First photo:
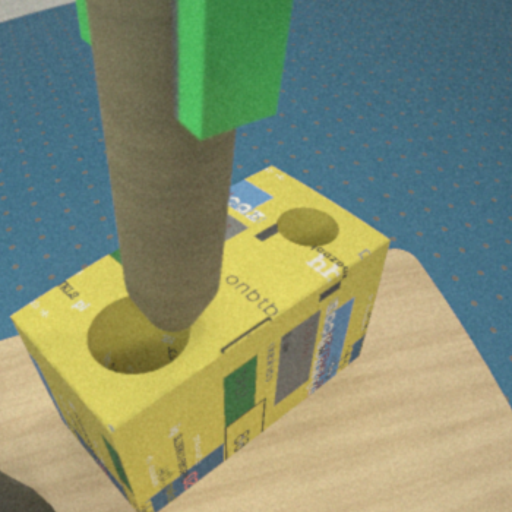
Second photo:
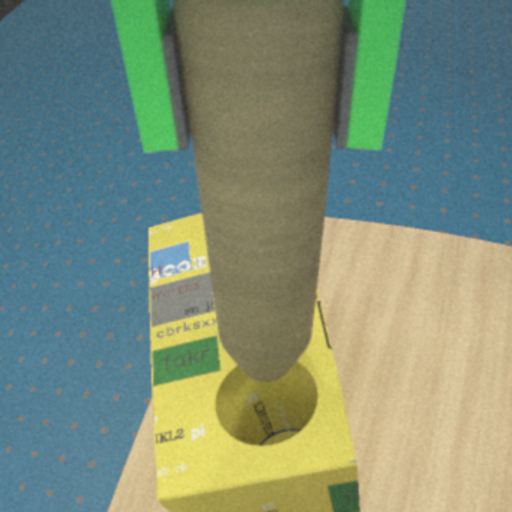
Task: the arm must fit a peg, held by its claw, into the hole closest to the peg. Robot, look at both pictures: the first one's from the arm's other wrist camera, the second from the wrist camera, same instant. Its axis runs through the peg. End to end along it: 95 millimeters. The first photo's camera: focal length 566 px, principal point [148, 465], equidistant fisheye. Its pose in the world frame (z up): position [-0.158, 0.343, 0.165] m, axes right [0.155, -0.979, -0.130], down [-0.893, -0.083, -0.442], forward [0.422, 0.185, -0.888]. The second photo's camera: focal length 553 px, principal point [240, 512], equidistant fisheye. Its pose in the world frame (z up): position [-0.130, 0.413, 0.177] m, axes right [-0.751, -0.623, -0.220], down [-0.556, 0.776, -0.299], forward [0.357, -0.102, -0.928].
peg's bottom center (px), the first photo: [172, 309]
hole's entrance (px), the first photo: [138, 331]
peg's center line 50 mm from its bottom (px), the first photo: [170, 159]
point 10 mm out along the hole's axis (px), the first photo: [132, 305]
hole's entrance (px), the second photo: [265, 398]
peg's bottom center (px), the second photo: [265, 359]
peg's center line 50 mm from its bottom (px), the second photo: [263, 213]
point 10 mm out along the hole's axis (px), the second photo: [258, 378]
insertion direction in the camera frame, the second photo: [0.22, 0.30, 0.93]
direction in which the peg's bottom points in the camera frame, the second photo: [0.04, 0.30, 0.95]
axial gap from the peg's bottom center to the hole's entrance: 2.3 mm
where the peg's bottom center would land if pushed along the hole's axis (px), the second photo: [267, 364]
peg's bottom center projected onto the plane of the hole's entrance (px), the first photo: [173, 315]
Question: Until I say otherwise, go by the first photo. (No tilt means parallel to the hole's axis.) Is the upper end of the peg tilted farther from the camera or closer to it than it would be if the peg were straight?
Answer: closer
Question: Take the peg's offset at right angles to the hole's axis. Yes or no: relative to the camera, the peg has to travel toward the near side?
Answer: Yes
